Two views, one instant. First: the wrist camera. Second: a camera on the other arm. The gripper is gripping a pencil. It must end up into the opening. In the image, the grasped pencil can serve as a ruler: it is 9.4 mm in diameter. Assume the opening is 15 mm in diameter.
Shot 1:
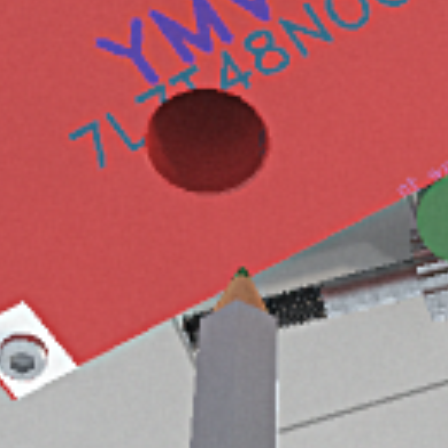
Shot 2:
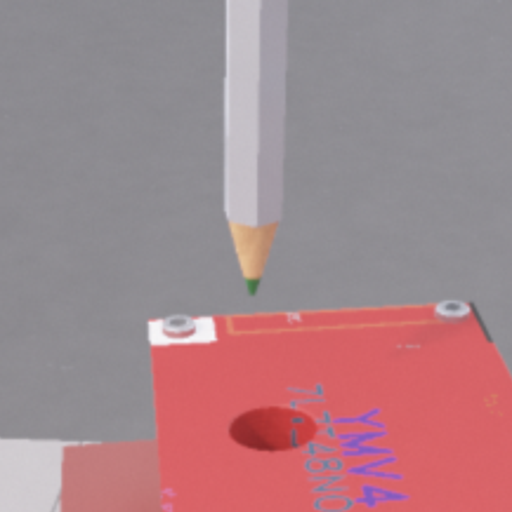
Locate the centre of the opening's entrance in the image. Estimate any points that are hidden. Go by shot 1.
(205, 143)
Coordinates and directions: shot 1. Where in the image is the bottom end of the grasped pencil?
(242, 270)
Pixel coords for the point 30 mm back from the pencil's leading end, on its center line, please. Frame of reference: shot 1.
(235, 430)
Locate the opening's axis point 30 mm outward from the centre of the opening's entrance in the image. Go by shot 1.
(198, 280)
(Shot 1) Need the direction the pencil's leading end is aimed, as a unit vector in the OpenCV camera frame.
[0.03, -0.42, 0.91]
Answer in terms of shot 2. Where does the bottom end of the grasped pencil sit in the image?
(252, 294)
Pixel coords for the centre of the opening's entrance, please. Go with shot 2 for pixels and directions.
(273, 426)
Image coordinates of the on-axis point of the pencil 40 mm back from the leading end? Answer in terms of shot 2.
(256, 39)
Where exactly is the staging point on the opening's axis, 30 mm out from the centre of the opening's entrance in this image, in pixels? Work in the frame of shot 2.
(270, 265)
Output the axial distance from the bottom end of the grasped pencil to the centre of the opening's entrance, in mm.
27 mm
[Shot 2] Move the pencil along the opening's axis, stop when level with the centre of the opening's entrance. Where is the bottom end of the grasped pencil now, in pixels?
(256, 439)
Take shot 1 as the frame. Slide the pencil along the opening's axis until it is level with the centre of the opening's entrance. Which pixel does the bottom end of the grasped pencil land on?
(244, 149)
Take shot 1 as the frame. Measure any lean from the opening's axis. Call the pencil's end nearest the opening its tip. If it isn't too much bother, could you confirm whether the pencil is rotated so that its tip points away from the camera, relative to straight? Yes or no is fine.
Yes
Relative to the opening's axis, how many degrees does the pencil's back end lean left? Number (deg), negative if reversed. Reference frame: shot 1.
1
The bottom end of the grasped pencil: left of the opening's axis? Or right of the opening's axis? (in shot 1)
Right
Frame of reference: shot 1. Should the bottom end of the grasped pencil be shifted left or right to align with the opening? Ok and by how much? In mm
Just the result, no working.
Left, 5 mm
